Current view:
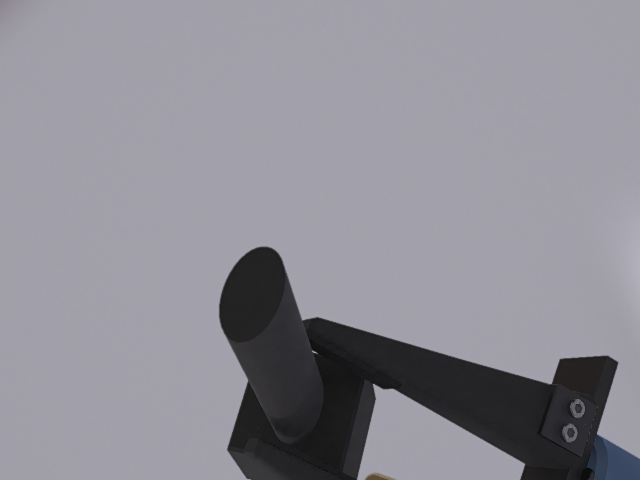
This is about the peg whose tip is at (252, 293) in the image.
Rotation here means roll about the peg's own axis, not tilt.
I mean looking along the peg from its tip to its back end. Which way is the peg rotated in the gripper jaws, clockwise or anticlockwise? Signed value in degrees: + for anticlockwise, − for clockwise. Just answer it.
9

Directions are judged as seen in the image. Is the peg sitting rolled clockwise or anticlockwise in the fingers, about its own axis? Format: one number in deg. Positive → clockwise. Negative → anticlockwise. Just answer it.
-9

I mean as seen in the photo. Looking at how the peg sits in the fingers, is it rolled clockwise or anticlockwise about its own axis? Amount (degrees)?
Anticlockwise, 9 degrees

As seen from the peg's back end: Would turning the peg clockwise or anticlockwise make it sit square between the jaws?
Anticlockwise

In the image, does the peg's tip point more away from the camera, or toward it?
Toward
